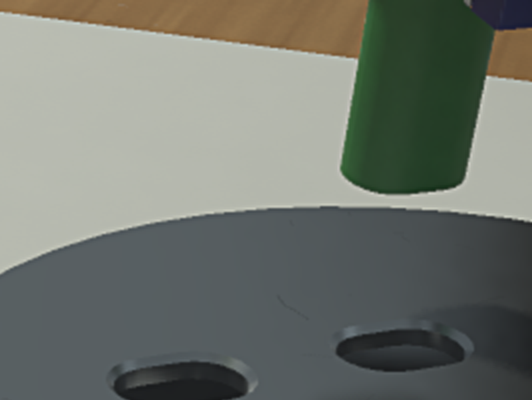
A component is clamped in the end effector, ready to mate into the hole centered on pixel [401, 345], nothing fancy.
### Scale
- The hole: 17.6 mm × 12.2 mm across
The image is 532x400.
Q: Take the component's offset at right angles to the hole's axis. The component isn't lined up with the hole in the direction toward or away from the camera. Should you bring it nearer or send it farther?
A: Nearer

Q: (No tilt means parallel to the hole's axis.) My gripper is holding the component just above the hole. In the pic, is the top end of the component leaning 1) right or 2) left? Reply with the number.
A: 1

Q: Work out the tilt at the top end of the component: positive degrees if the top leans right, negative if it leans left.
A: +3.2°

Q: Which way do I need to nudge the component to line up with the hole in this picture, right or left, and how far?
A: Right, 2.7 mm

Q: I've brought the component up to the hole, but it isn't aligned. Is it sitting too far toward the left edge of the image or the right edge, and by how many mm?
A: The left edge, 2.7 mm

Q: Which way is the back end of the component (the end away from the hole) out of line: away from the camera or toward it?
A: Toward it

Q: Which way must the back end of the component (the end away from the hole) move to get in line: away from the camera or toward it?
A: Away from the camera
